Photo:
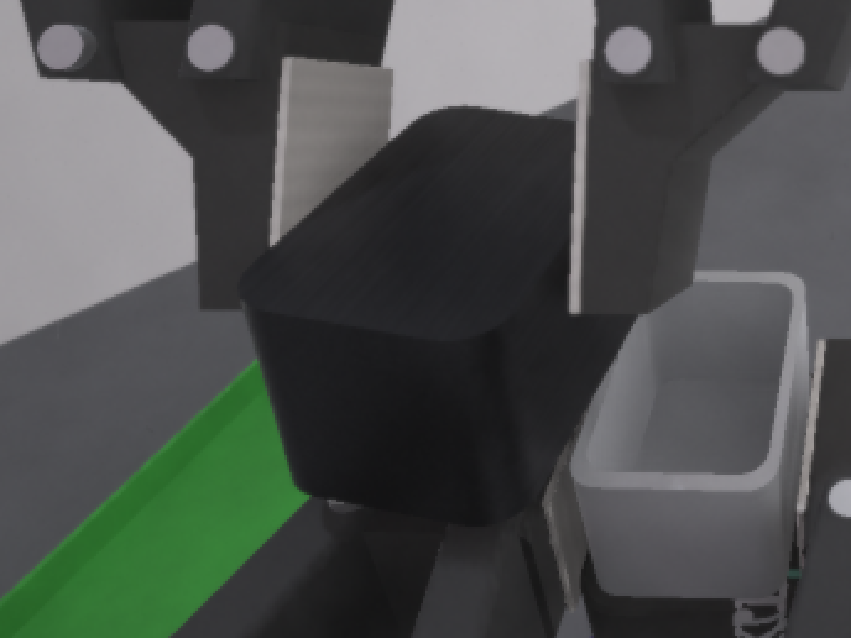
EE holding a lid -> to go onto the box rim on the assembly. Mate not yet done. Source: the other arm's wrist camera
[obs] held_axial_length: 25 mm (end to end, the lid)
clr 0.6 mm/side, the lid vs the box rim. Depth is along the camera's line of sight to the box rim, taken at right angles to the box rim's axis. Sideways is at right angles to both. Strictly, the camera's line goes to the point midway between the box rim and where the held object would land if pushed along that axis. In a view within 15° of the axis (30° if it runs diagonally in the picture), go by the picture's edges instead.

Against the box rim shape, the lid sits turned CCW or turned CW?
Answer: CW

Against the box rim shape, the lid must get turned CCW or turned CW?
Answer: CCW

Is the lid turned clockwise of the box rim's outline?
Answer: Yes.

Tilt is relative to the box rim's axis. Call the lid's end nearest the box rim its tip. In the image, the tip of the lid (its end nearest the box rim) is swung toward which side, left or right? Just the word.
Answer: left

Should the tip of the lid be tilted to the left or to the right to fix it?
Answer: The tip should be tilted to the right.

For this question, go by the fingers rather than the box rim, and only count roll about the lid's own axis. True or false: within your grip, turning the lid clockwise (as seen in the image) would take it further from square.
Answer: True

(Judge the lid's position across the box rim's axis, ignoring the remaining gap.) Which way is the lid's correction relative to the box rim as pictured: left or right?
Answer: Right

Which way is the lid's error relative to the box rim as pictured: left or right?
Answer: Left

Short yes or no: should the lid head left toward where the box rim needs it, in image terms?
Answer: No

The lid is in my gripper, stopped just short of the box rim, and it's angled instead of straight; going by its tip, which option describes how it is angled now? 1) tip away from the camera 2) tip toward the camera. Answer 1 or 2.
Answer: 2
